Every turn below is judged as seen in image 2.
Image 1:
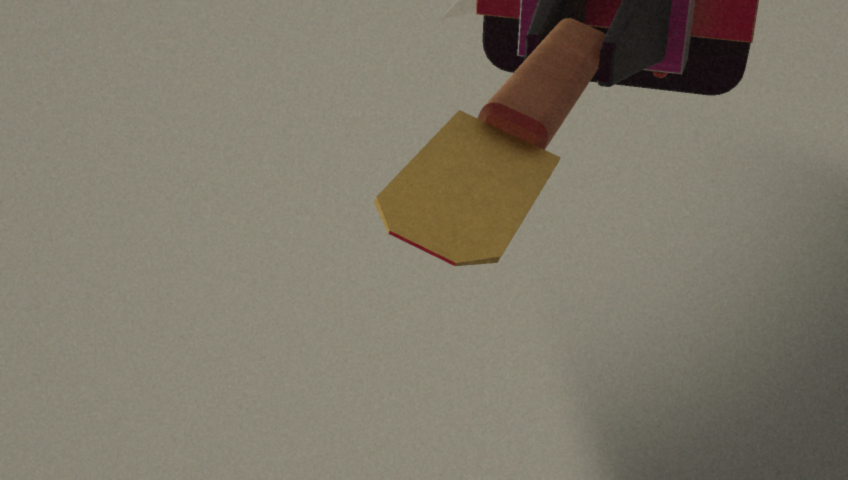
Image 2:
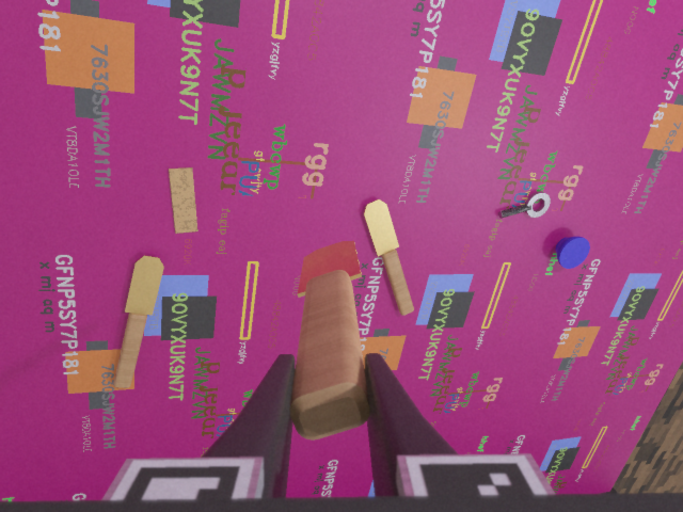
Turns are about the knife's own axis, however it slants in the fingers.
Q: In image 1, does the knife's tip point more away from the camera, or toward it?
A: toward

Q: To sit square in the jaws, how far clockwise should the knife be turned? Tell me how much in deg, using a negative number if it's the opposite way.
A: 18.6
